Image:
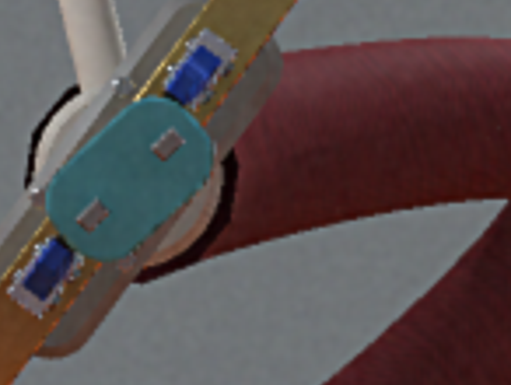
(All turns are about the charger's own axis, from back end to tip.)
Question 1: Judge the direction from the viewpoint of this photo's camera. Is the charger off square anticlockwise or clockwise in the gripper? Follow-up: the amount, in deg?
Clockwise, 10°
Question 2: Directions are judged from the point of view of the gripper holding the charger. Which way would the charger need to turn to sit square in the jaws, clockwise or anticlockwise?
Clockwise
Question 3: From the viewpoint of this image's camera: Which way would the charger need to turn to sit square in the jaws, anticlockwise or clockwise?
Anticlockwise
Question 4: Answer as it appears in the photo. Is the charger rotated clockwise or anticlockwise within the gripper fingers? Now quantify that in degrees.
Clockwise, 10°
